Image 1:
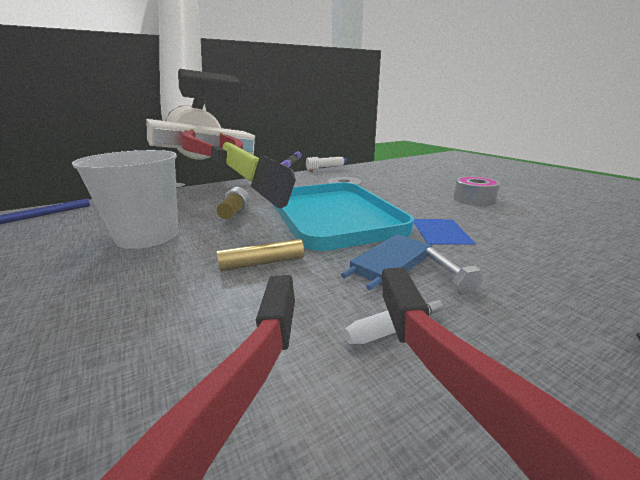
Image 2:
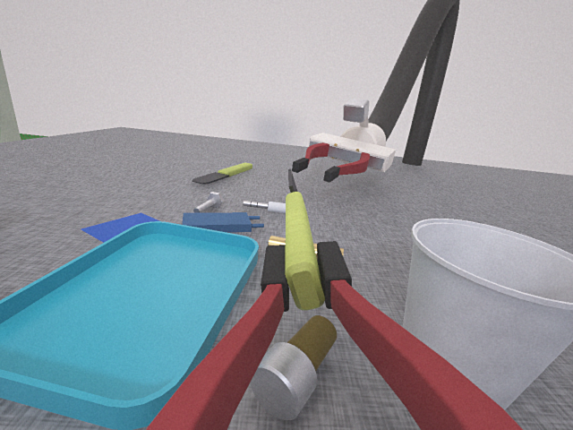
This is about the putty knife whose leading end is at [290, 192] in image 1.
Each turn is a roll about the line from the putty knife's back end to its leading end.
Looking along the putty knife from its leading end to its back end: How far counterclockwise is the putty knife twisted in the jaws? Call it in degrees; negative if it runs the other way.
-12
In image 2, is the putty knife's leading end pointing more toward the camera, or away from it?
away
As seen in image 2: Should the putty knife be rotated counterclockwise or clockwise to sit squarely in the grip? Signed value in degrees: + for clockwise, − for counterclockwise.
12
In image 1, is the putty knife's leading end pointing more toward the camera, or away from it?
toward
